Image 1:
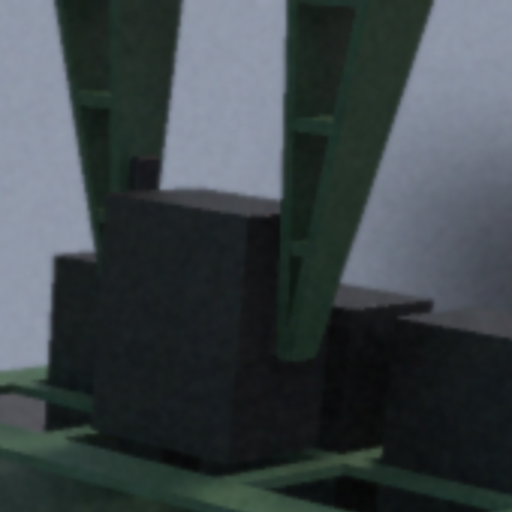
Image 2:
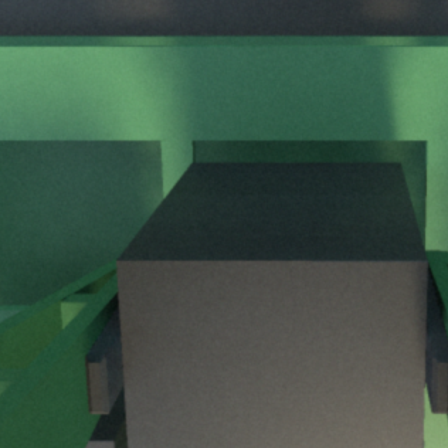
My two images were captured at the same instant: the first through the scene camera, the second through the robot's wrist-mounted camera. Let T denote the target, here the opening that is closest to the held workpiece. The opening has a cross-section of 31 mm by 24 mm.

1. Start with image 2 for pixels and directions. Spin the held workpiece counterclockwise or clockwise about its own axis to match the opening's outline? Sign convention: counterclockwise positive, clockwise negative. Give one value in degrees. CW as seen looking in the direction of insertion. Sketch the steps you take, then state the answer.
Across its leading end, its midline runs from (195, 235) to (399, 236)
Matched to the opening, that would run from (195, 235) to (399, 236)
So it's rolled about 0°
Answer: 0
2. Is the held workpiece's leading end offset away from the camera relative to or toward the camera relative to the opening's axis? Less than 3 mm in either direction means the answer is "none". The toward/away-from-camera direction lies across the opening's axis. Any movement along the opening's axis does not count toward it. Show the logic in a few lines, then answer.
Image 2: leading end at (297, 235), opening at (310, 227)
Image 1: leading end at (203, 438), opening at (191, 448)
Let g be the gap along the axis, d the offset away from image 2's camera, and s the offset to the right in image 2
s ≈ -1.6 mm
In image 2 it looks 1.3 mm out along the axis: 0.33 g + 0.94 d + 0.02 s = 1.3
In image 1 it looks 1.5 mm out along the axis: 0.98 g + 0.13 d + 0.16 s = 1.5
Solving: g = 1.7 mm, d = 0.8 mm
Answer: none
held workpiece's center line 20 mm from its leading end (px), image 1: (213, 304)
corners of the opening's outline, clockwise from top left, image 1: (61, 438), (168, 421), (323, 458), (216, 478)
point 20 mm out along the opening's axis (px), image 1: (201, 314)
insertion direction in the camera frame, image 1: [-0.05, 0.95, 0.32]
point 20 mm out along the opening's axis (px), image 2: (303, 287)
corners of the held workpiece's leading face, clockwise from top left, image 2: (192, 162), (400, 162), (398, 307), (198, 306)
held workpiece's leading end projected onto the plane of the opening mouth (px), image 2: (298, 231)
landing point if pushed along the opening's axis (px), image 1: (202, 449)
